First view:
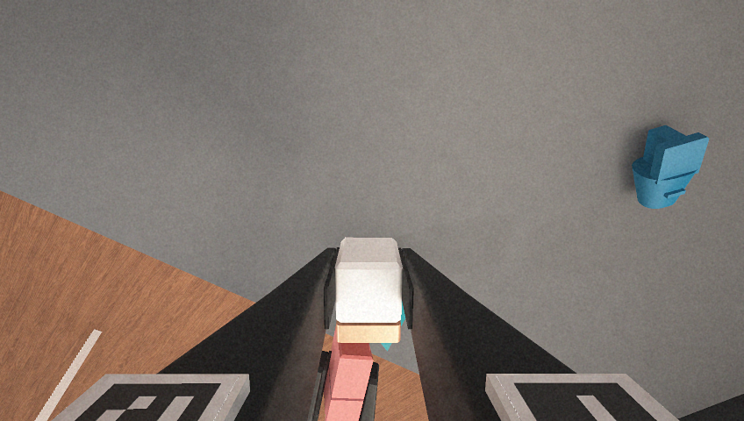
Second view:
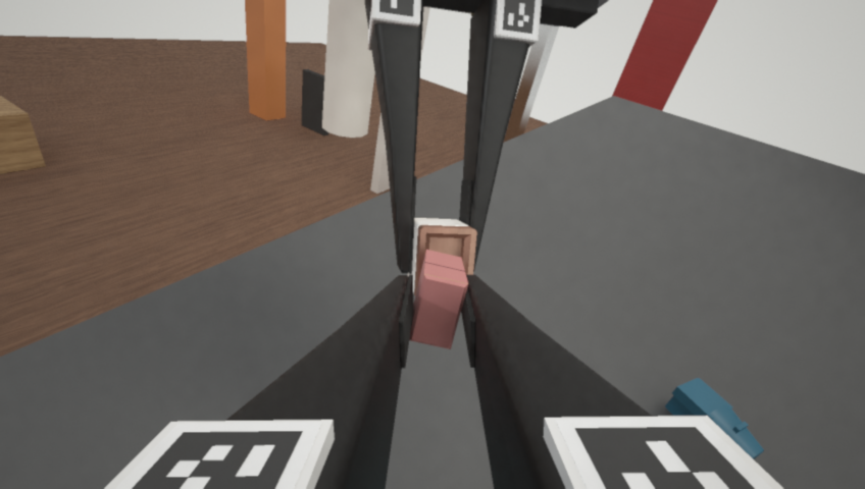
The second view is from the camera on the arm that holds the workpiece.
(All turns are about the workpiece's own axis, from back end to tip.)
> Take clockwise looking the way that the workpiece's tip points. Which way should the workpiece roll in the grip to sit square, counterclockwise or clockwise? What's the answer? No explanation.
counterclockwise
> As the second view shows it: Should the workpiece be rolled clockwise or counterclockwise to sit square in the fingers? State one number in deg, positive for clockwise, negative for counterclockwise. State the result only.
-14
